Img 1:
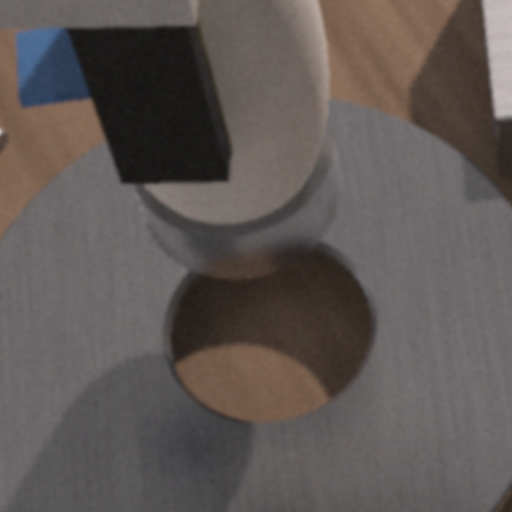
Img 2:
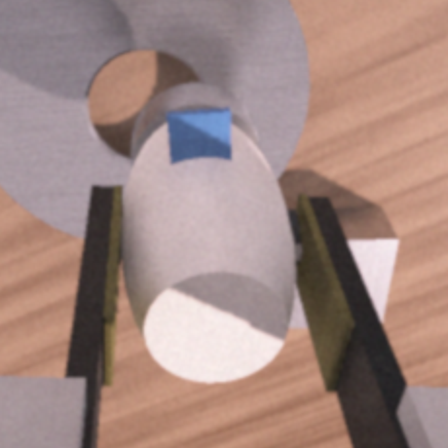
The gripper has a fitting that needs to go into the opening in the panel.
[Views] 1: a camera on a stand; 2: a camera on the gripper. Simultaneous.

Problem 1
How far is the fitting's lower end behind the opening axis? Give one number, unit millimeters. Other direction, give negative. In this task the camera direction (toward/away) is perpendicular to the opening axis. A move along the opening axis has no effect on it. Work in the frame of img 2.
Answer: -0.6
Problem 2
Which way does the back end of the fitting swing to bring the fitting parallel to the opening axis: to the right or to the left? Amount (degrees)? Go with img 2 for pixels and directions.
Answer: 0 deg
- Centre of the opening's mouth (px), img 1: (270, 326)
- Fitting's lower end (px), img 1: (243, 195)
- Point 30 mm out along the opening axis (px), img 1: (241, 219)
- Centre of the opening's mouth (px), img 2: (147, 110)
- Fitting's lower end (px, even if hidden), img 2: (194, 140)
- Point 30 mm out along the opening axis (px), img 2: (146, 169)
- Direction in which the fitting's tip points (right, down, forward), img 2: [-0.05, -0.58, 0.81]
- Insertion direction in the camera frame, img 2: [-0.05, -0.58, 0.81]
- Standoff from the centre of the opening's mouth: 18.8 mm
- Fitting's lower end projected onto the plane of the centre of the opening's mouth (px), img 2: (189, 105)
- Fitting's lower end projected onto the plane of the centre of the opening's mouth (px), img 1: (260, 262)
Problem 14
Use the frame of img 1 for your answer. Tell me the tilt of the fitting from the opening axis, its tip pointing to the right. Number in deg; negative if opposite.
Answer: 0
